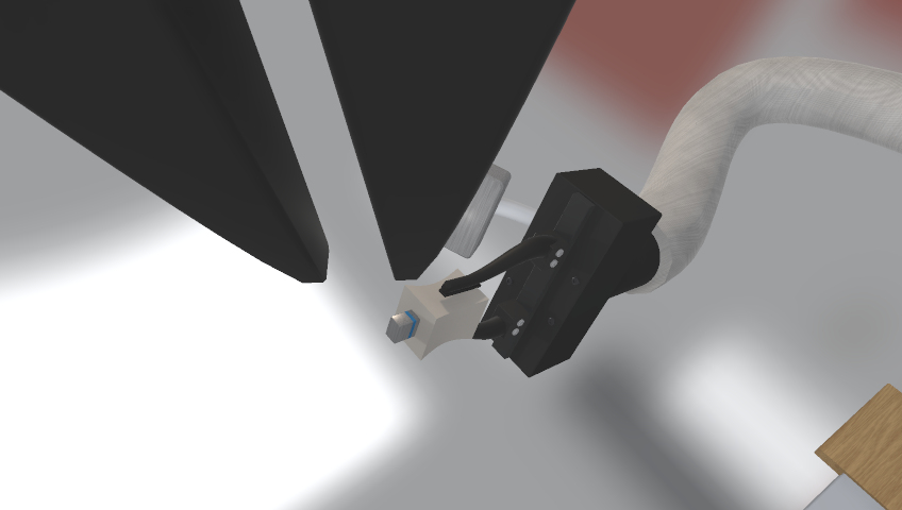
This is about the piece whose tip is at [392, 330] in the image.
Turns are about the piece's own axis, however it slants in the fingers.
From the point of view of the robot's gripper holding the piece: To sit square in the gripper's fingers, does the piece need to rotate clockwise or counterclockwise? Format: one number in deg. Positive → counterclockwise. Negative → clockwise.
1

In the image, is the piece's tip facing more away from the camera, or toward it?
toward

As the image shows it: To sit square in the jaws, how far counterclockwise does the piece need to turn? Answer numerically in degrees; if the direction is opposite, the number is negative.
-1
